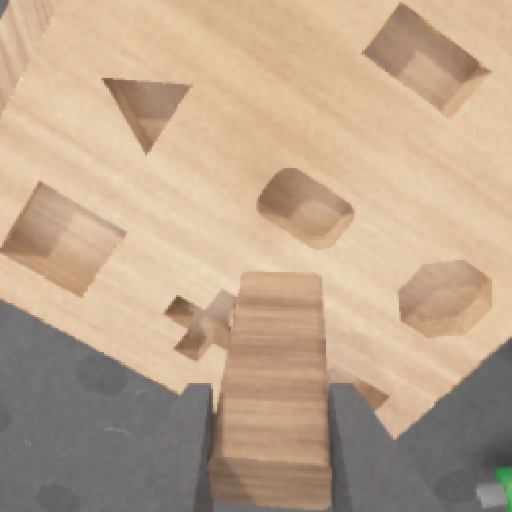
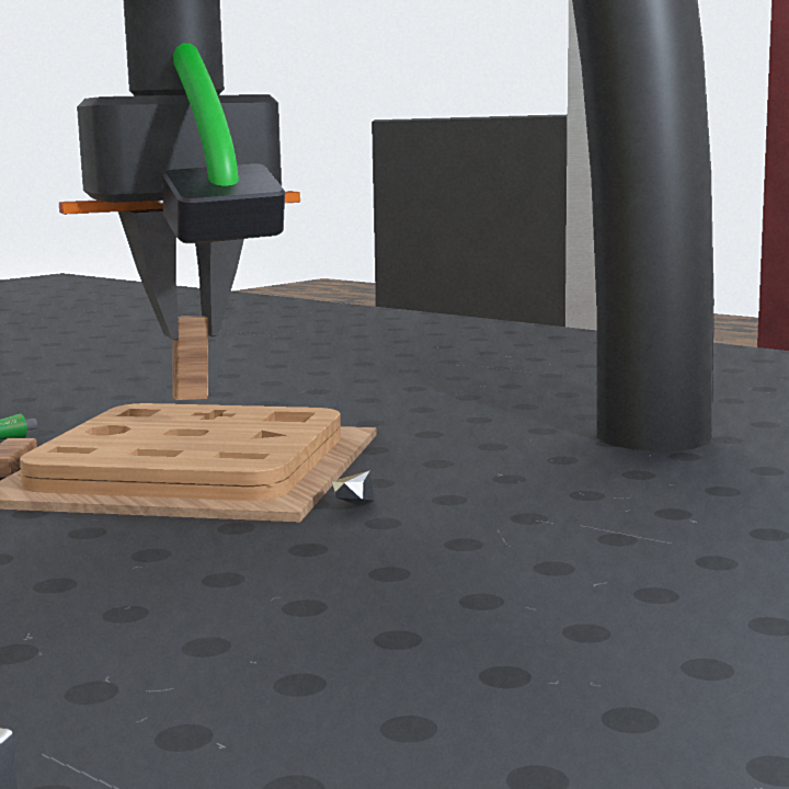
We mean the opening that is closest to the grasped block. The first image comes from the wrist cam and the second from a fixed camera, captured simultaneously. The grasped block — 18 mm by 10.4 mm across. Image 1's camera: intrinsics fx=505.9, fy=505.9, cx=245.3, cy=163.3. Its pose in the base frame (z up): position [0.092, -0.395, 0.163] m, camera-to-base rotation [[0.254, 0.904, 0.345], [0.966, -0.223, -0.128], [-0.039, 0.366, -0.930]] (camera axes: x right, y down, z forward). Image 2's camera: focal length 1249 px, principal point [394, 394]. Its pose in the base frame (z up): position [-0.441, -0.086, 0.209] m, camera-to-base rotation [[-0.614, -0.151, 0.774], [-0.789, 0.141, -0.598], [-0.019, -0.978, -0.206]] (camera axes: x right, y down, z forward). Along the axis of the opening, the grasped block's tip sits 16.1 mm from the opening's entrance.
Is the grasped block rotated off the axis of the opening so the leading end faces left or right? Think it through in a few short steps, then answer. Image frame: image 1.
Leading end at [281, 291]
30 mm back along its center line: [274, 400]
If it were straight, that would be at [285, 396]
The difference has a component of 12.0 px left
At about 5.86 px/mm, that's 12.0 / 5.86 = 2.0 mm
Its tail end leans asin(2.0 / 30) = 4° that way, so its leading end points right
So: right
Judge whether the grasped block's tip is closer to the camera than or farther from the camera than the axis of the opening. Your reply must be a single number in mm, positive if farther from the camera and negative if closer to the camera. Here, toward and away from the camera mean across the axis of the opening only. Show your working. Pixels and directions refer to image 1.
Image 1: leading end at [281, 291], opening at [305, 209]
Image 2: leading end at [190, 398], opening at [186, 432]
Let g be the gap along the axis, d the offset away from image 1's camera, and s the offset to the right in image 1
s ≈ -7.5 mm
In image 1 it looks 17.2 mm out along the axis: 0.45 g + 0.89 d + 0.06 s = 17.2
In image 2 it looks 18.8 mm out along the axis: 0.97 g + 0.22 d - 0.08 s = 18.8
Solving: g = 16.1 mm, d = 11.7 mm
So: +11.7
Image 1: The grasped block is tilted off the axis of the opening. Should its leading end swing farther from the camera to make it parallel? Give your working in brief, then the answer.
If it were straight, the grasped block would be seen about 36° from end-on
It's seen about 37° from end-on
Its tail end leans 37 - 36 = 1° farther from the camera, so its leading end points closer to the camera
So: yes
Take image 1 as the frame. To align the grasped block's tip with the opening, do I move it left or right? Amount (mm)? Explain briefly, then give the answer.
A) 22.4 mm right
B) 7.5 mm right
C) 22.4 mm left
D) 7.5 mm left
Leading end at [281, 291], opening at [305, 209]
Gap along the axis ≈ 16.1 mm
Pushed straight in, it lands at [279, 253]
Its miss has a component of 30.0 px left
Scale that way ≈ 4.01 px/mm
Offset = 30.0 / 4.01 = 7.5 mm
So: B
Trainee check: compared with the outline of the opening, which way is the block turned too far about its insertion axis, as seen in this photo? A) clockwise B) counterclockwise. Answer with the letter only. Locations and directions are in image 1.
B
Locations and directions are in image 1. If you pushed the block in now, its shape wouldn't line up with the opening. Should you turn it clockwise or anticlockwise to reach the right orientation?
Turn it clockwise.
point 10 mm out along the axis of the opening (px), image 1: [308, 229]
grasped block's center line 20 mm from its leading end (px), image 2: [190, 362]
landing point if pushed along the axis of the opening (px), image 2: [191, 426]
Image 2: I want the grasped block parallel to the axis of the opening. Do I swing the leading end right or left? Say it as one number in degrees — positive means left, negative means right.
-3
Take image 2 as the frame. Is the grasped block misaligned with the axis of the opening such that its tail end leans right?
yes
